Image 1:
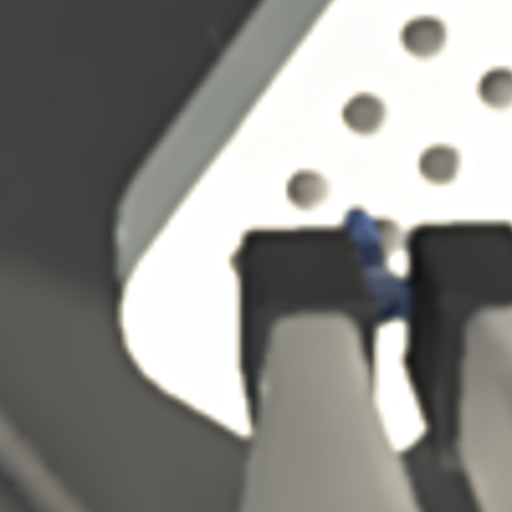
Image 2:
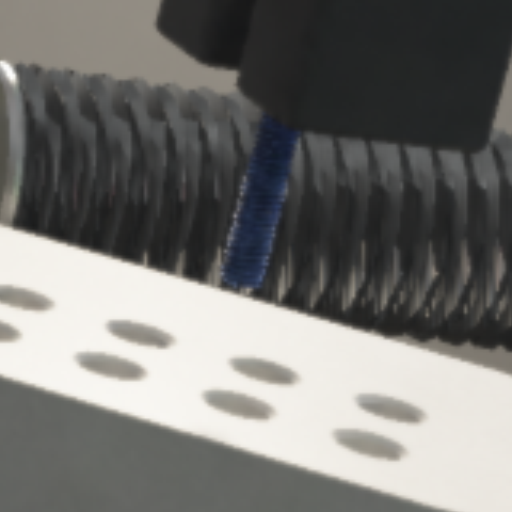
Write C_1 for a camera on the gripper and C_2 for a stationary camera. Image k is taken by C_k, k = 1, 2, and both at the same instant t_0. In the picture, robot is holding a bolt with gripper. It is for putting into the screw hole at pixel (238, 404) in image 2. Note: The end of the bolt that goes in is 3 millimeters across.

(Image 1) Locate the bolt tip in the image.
(356, 217)
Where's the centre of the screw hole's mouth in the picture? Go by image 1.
(304, 189)
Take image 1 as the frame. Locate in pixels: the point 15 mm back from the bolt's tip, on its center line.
(378, 286)
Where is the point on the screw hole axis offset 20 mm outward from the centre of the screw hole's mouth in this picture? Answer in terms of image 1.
(333, 277)
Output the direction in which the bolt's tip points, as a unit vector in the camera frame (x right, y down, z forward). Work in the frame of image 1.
[-0.04, -0.42, 0.91]
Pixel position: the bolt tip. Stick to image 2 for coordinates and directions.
(239, 281)
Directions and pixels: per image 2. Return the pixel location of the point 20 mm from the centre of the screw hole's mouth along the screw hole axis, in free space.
(308, 126)
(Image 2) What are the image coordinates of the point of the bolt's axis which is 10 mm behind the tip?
(275, 144)
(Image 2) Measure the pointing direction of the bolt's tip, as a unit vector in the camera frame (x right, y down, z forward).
[-0.21, 0.94, 0.26]
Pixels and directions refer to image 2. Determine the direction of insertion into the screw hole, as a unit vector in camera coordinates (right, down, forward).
[-0.21, 0.95, 0.24]
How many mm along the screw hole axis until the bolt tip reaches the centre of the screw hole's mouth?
7.5 mm
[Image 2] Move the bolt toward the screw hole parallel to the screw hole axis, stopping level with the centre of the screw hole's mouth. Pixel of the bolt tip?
(214, 383)
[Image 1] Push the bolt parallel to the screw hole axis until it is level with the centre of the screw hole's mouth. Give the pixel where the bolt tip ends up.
(344, 186)
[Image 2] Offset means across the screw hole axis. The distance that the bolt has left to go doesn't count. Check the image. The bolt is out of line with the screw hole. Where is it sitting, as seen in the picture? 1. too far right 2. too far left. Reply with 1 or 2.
2
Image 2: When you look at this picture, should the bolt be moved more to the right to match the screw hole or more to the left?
right
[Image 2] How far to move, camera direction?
3.3 mm toward the camera.
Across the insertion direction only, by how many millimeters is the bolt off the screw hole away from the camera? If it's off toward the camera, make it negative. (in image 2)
+3.3 mm
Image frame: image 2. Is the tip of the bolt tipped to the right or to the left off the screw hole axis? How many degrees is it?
Left, 1 degree
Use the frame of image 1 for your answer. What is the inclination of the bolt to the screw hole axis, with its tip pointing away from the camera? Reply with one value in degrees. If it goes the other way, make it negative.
0
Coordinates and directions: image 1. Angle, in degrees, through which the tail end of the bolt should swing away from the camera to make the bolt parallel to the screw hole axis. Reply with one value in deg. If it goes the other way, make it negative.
0
